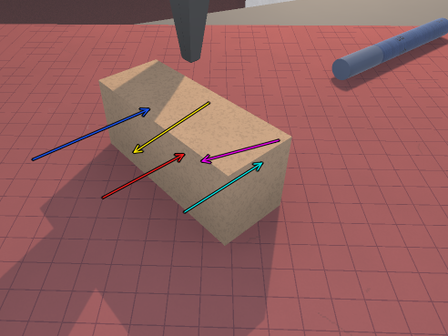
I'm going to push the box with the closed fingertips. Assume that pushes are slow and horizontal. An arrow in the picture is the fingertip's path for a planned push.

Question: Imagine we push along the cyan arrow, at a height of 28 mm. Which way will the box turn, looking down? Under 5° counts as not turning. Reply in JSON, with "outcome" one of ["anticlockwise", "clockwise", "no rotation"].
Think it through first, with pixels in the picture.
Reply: The push goes from (184, 212) to (261, 163).
In the picture, it goes mostly right.
The center of mass is at (186, 140). Projected to the push's height, it's at (185, 129).
The push's line passes below the center of mass.
Pushing right, below the center of mass, turns it counterclockwise.
Answer: {"outcome": "anticlockwise"}
